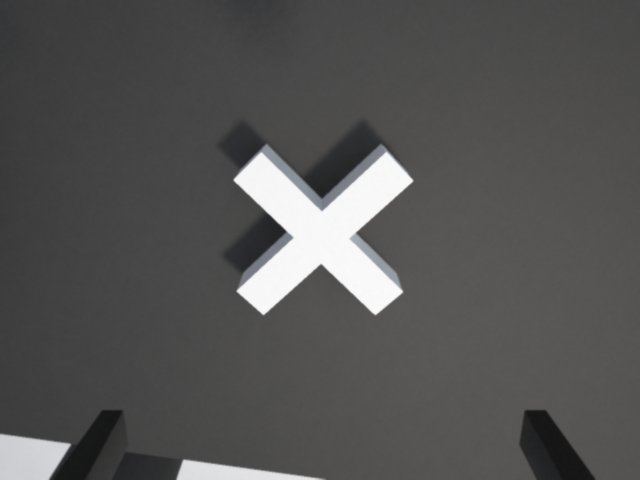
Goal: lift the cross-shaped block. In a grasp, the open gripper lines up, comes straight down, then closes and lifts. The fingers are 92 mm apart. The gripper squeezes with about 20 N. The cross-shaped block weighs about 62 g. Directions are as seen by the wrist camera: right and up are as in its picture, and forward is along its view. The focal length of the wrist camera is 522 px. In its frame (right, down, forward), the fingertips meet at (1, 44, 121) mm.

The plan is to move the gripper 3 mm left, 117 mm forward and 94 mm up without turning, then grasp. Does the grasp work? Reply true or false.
false

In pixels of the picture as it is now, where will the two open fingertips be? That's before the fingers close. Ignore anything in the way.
(215, 129) and (416, 128)

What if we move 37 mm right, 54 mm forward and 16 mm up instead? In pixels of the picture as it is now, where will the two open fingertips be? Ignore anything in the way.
(295, 323) and (569, 323)

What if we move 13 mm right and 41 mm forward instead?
(218, 381) and (513, 381)

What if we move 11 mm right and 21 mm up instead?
(171, 339) and (567, 339)

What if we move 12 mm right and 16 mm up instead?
(177, 357) and (573, 357)
